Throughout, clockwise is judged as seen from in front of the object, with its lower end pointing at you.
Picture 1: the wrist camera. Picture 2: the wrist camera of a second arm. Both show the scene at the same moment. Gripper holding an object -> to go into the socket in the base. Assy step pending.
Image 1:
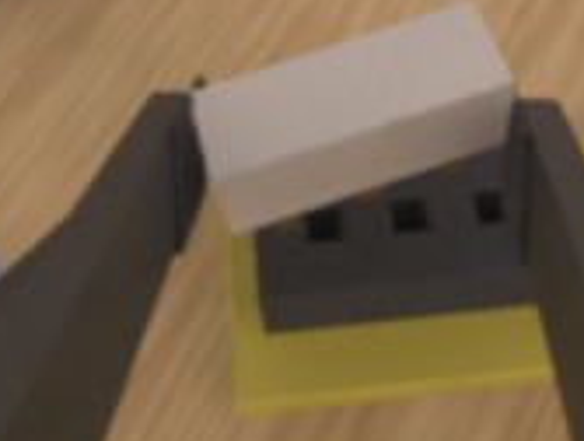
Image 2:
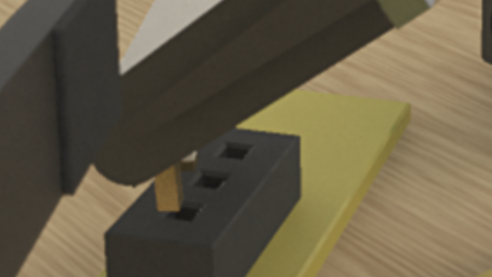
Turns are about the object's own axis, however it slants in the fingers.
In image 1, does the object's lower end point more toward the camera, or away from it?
Away
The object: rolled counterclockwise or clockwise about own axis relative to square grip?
Clockwise
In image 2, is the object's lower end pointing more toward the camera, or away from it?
Away
